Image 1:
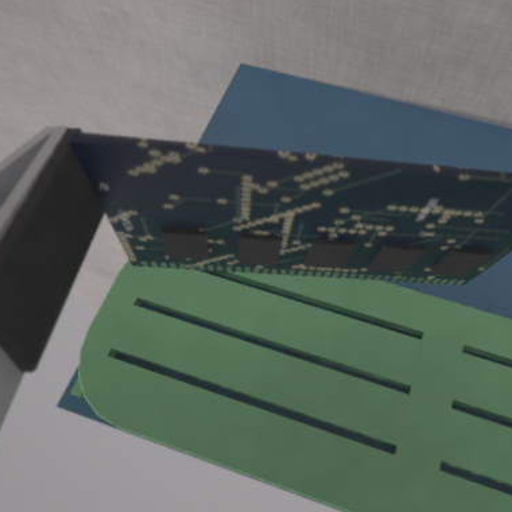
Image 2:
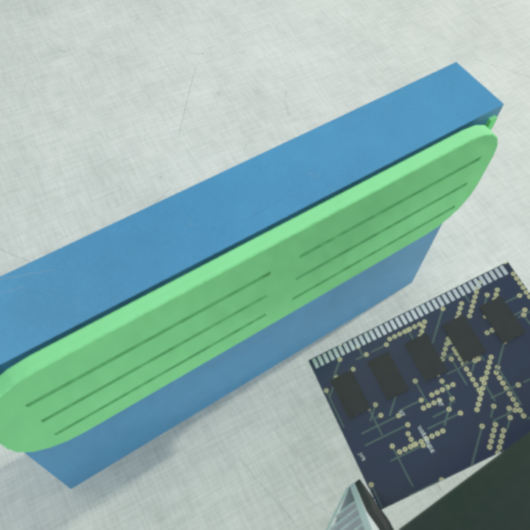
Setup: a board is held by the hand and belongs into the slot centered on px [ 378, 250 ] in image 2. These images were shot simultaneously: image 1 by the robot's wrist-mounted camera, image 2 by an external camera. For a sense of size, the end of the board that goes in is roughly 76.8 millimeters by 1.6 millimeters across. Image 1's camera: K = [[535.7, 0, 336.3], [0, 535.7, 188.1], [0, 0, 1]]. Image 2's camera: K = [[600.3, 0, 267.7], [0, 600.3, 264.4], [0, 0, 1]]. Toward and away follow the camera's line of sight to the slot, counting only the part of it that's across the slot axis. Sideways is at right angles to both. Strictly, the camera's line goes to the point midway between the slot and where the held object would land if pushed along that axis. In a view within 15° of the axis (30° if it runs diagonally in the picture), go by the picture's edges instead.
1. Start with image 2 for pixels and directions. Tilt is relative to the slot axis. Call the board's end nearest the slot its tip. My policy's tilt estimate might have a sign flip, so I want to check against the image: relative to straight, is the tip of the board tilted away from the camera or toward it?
The tip is tilted away from the camera.
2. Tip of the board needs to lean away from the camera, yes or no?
No
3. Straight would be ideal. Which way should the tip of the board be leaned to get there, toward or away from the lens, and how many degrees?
Toward the lens, 5°
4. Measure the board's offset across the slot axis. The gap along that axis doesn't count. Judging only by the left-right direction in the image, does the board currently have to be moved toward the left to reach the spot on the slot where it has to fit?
No
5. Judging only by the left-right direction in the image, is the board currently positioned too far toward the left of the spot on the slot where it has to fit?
Yes
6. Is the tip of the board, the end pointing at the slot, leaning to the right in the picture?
Yes
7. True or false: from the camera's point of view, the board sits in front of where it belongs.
True
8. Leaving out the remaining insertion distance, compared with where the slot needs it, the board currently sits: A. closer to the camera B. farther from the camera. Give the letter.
A
